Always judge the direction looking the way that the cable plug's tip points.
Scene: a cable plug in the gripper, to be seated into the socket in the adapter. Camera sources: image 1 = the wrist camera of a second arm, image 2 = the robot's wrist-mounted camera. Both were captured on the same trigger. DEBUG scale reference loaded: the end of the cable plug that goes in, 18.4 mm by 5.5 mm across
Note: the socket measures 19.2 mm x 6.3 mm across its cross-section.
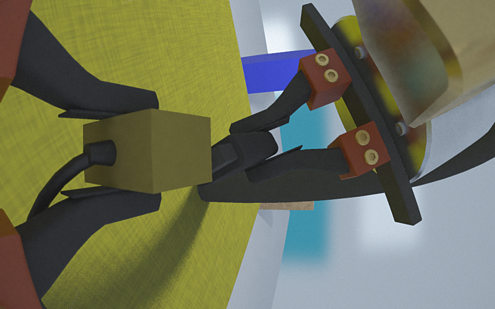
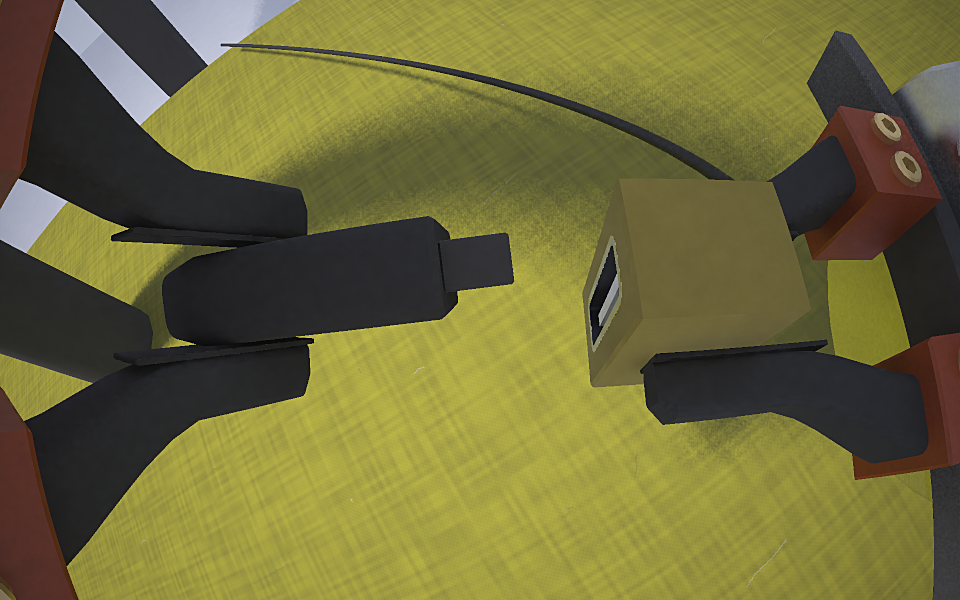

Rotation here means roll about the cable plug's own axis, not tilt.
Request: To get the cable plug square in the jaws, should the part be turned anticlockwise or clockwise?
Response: Anticlockwise
